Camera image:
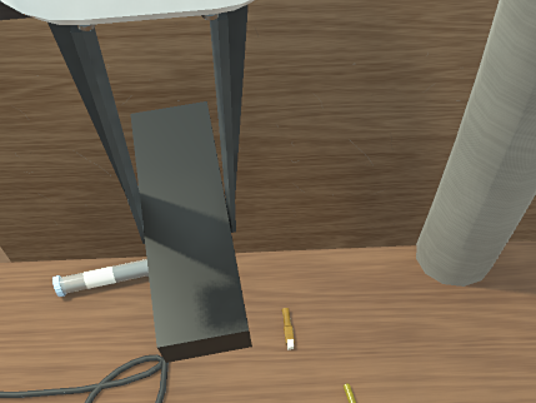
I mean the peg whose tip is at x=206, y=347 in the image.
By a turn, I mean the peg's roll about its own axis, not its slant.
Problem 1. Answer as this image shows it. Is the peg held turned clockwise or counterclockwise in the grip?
counterclockwise
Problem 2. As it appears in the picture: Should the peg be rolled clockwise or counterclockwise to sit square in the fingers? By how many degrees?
4° clockwise
